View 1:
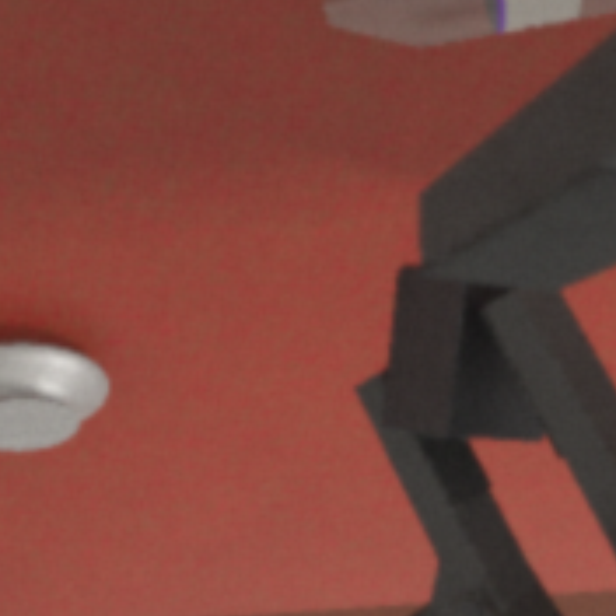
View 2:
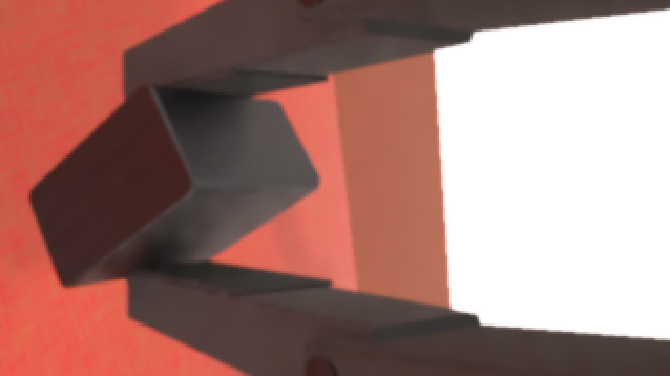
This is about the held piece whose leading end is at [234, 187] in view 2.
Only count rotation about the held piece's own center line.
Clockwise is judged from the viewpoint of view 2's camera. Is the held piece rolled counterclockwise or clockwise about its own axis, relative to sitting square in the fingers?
Counterclockwise
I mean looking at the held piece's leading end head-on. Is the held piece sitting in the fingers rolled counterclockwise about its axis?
No
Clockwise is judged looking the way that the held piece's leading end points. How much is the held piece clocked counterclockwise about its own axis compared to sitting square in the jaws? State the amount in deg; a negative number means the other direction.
29
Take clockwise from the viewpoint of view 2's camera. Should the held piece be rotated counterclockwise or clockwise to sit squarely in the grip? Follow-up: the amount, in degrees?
29 degrees clockwise
